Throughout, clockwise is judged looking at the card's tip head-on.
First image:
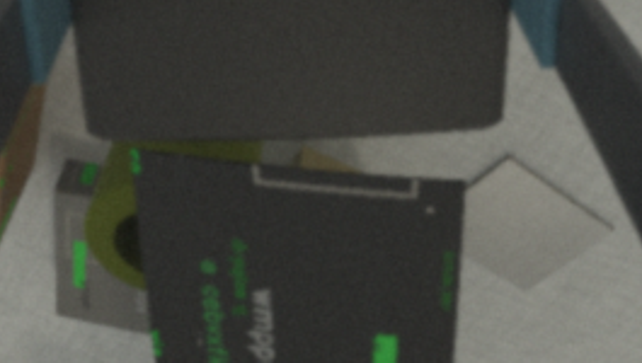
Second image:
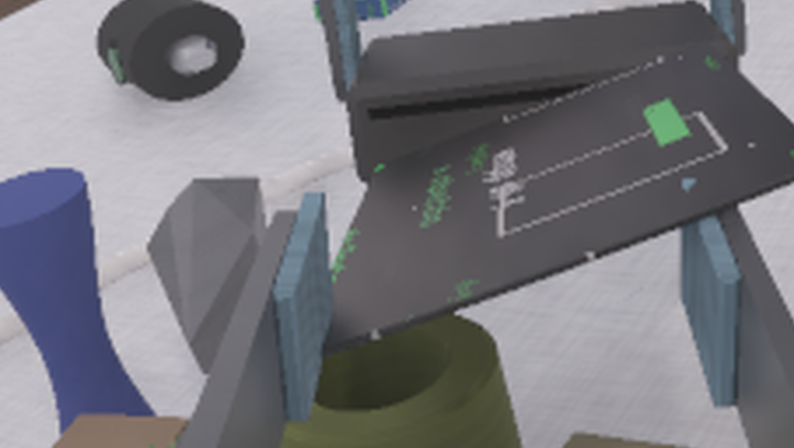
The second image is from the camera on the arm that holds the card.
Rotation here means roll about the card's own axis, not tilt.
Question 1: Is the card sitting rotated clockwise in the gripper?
yes
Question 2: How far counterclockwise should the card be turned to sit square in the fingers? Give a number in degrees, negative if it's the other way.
19
